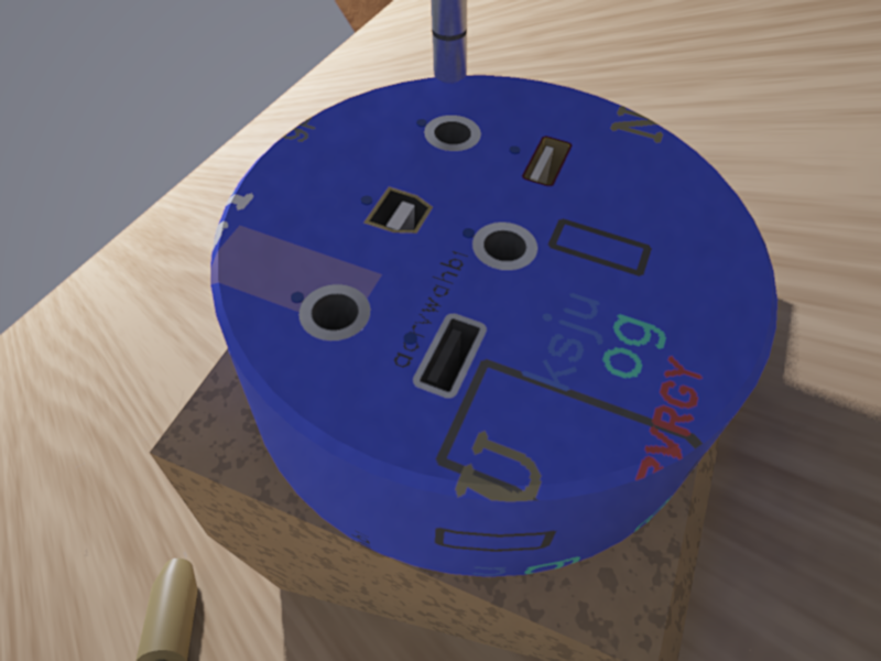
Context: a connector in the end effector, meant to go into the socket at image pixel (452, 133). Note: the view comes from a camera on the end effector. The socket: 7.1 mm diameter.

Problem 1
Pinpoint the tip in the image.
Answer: [450, 76]

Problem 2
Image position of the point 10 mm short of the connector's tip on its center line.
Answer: [449, 25]

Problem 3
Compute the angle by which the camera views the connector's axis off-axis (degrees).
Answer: 57 degrees

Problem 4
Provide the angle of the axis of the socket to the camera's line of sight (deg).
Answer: 53 degrees

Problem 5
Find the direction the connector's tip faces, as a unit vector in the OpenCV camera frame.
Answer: [0.02, 0.60, 0.80]

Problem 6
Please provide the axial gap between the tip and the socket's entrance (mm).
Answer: 7.0 mm

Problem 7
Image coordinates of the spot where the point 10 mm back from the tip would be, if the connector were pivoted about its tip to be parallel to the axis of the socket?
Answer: [452, 25]

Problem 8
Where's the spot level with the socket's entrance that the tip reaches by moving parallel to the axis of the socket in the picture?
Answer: [448, 108]

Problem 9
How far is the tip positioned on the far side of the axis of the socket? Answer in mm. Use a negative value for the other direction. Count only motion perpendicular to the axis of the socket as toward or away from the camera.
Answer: 7.4

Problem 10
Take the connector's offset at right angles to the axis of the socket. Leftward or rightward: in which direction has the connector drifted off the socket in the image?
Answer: Leftward
